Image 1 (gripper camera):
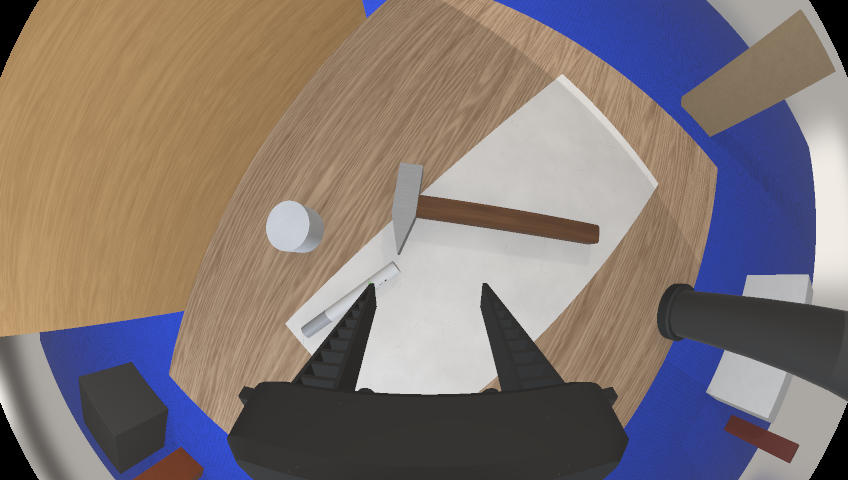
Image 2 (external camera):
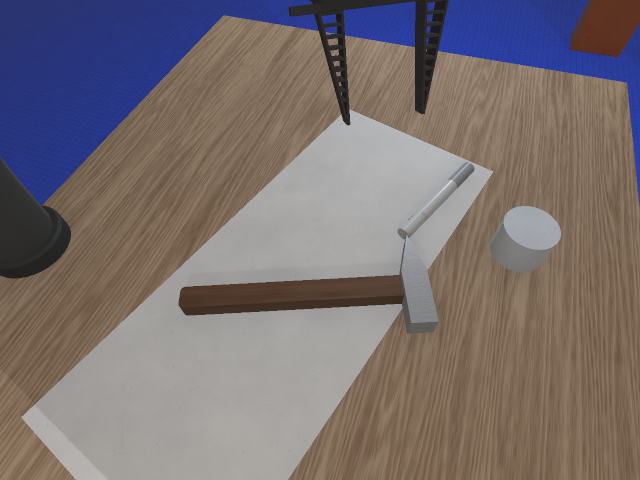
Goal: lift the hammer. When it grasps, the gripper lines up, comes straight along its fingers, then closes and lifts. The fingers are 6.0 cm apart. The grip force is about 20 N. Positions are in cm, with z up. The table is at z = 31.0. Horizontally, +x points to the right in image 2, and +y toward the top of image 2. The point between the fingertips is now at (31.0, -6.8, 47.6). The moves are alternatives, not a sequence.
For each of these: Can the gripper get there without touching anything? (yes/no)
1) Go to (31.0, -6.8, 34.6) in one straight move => yes
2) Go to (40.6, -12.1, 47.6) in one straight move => yes
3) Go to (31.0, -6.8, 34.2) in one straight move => yes
